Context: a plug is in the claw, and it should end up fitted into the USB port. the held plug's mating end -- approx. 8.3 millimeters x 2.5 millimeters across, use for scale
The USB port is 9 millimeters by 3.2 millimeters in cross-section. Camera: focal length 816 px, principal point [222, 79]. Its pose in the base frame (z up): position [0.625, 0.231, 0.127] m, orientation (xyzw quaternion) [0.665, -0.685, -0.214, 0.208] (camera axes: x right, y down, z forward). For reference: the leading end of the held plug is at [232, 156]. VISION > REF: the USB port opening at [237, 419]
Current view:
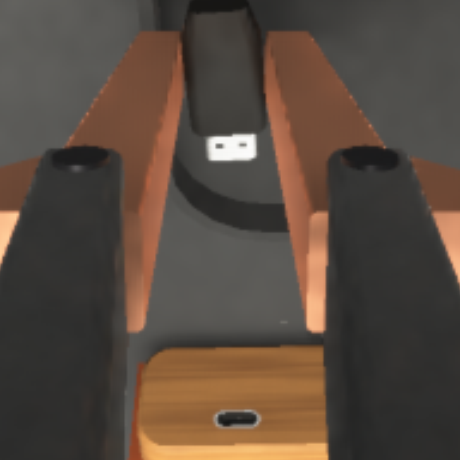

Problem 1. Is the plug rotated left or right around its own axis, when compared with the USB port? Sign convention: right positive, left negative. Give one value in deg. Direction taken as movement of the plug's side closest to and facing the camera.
0
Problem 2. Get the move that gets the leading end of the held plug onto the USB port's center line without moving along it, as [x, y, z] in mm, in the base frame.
[0.0, 0.7, -0.4]
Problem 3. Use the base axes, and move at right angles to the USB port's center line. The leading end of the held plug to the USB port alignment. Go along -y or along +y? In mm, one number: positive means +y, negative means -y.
0.7
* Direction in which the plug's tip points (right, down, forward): [0.08, 0.82, 0.57]
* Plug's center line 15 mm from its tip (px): [225, 82]
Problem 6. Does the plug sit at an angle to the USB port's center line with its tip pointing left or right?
Right
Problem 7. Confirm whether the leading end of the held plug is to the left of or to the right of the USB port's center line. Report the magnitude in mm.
0.7 mm right
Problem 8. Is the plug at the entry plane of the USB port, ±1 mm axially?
No
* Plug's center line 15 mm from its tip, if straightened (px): [230, 82]
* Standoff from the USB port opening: 75.4 mm
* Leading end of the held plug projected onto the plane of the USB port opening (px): [240, 420]
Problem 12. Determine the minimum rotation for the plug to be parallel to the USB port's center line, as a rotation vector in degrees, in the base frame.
[0, 0, -3]
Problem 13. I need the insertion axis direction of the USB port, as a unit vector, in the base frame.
[-1.00, 0.00, 0.00]
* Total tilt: 3°
